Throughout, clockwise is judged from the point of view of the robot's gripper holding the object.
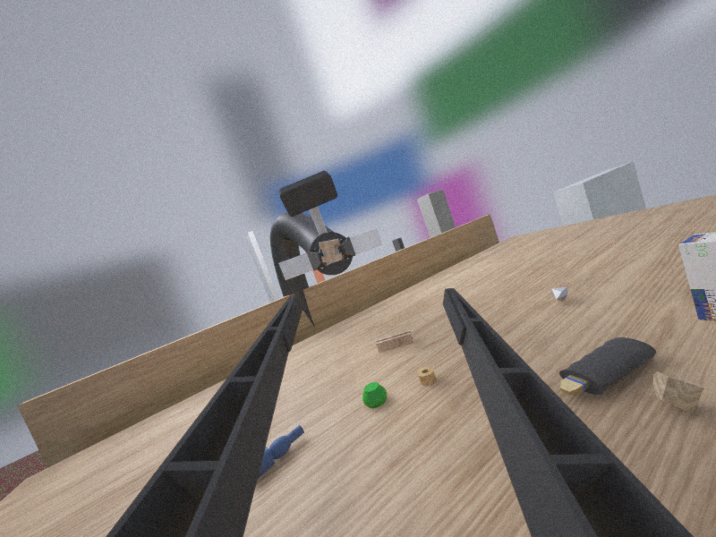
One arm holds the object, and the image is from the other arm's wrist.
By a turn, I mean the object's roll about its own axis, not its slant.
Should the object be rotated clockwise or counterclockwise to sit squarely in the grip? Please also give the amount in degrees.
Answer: 9° clockwise
